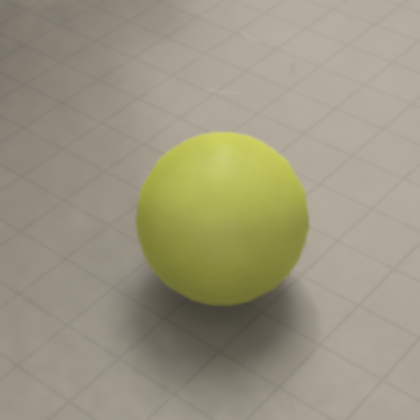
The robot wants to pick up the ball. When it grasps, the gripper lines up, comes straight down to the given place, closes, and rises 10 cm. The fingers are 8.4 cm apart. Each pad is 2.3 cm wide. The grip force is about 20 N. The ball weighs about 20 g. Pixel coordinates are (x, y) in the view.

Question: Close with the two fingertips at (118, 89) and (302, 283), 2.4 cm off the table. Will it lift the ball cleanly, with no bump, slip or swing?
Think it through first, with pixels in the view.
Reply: Way in: clear.
The fingers overlap it by 1.6 cm from their tips.
Width at the pads: 3.7 cm
Once gripped, the pads press on it about 10° from head-on.
Weight: about 20 g
Center of mass: (221, 218), 0.1 cm horizontally from the middle of where it's gripped
The pads can hold that.
Answer: Yes.
